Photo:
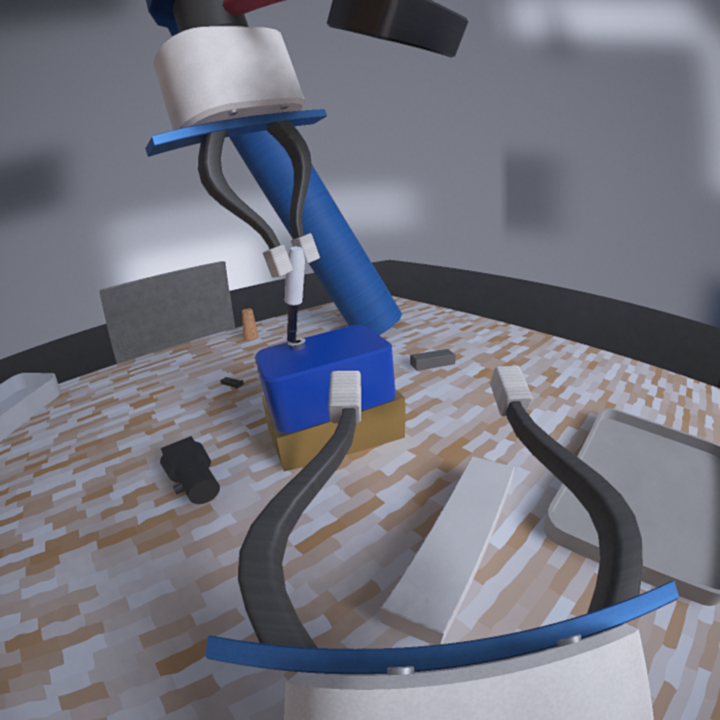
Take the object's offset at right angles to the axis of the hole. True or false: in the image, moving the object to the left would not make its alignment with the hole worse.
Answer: False
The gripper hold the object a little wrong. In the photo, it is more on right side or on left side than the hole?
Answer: Left side
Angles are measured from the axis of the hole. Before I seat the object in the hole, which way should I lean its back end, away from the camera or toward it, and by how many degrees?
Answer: Away from the camera, by 15 degrees.
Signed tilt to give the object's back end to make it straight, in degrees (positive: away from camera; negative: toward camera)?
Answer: +15°
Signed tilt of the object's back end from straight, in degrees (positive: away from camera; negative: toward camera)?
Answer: -15°
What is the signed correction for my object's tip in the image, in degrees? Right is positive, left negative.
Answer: 11°
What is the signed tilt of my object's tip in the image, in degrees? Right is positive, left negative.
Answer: -11°
